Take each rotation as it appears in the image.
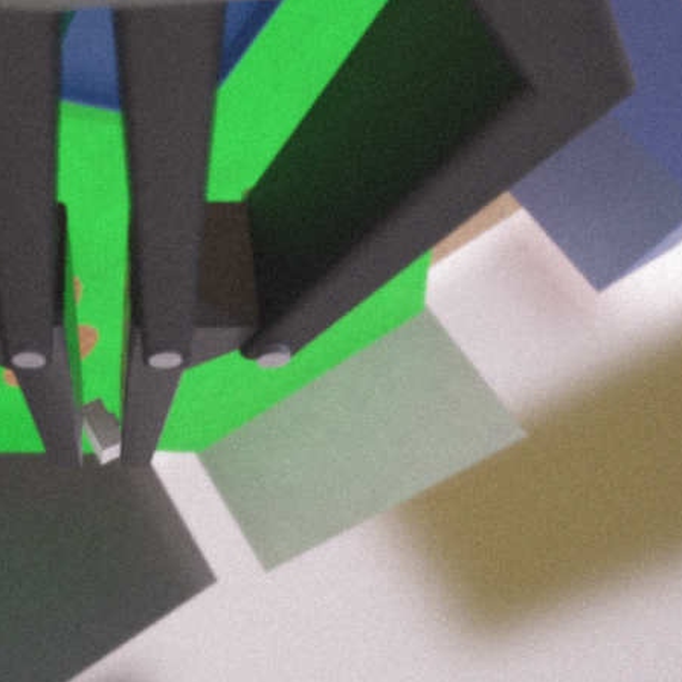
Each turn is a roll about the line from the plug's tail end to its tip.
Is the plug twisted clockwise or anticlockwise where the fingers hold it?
Anticlockwise

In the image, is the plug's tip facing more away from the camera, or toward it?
Away

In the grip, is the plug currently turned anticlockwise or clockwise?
Anticlockwise
